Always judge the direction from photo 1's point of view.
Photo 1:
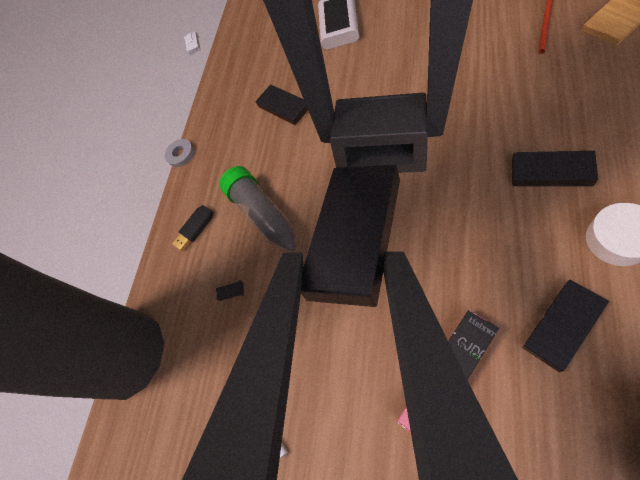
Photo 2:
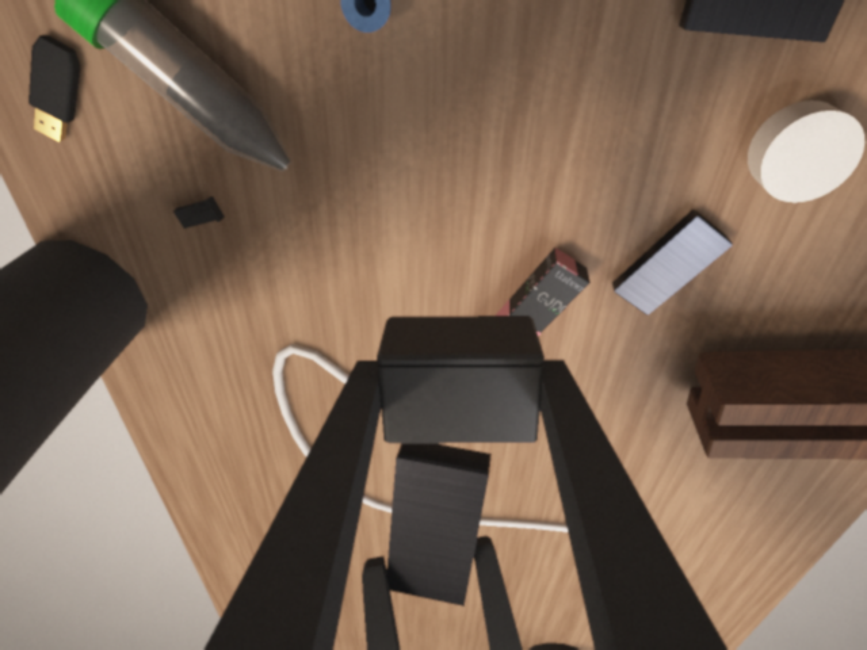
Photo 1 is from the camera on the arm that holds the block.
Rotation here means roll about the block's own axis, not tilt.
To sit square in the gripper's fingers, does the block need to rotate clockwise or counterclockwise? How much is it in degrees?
clockwise, 16 deg
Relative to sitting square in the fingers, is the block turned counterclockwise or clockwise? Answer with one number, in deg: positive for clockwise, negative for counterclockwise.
-16
